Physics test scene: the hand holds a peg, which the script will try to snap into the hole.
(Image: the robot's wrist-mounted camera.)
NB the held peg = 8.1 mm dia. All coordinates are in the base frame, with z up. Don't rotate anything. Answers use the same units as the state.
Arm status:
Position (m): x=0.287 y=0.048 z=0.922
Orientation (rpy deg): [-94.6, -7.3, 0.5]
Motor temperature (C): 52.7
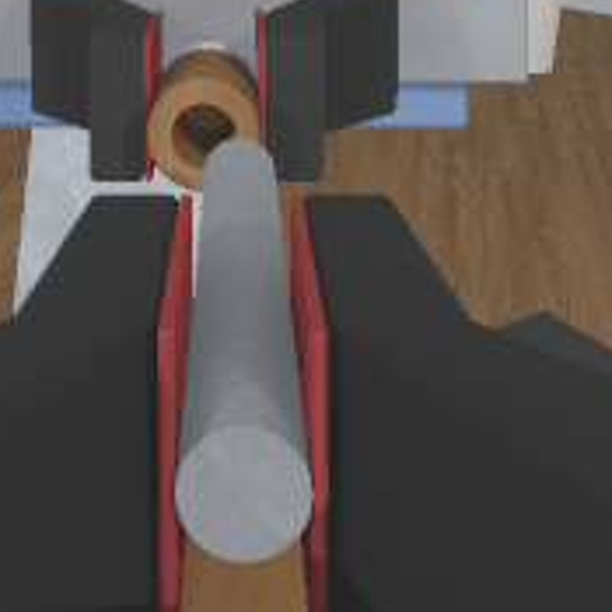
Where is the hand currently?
x=0.287 y=0.048 z=0.922
